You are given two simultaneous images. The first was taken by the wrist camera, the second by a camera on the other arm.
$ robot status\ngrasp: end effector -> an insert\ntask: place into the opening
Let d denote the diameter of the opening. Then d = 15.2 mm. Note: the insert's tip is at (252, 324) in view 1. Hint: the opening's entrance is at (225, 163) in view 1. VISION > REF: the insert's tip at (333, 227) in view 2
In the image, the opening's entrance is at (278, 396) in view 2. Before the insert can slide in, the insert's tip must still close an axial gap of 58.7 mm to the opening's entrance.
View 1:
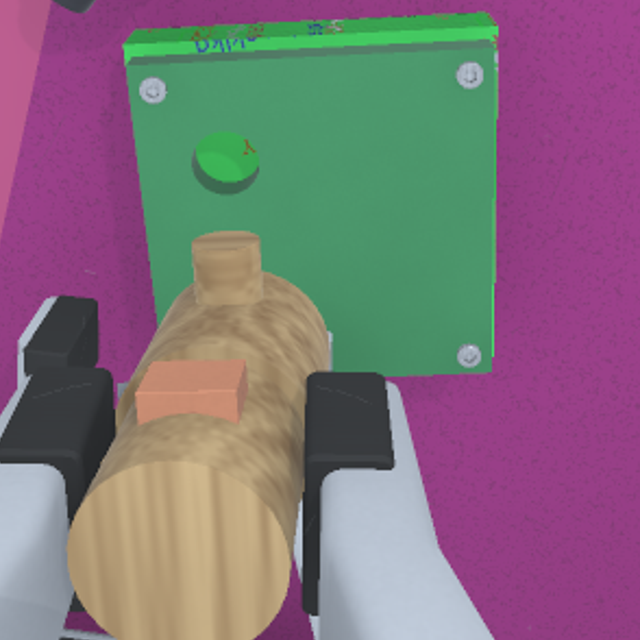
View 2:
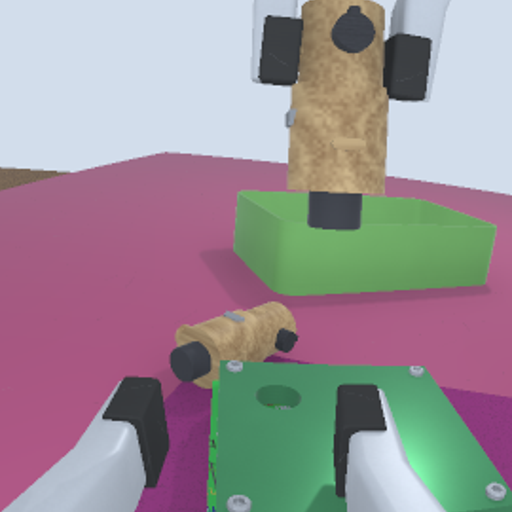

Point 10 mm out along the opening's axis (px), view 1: (221, 180)
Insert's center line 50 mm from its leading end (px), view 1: (198, 496)
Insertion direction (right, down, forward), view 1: [0.00, -0.34, 0.94]
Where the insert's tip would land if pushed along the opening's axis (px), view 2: (310, 407)
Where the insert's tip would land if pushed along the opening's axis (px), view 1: (270, 188)
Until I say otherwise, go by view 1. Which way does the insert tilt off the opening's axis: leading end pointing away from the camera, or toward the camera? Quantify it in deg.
Away, 6.7°
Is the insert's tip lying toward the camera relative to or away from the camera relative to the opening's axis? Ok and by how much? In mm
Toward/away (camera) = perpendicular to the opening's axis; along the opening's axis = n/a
Away, 3.8 mm
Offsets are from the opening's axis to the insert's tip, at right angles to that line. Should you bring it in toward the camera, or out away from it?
In toward the camera
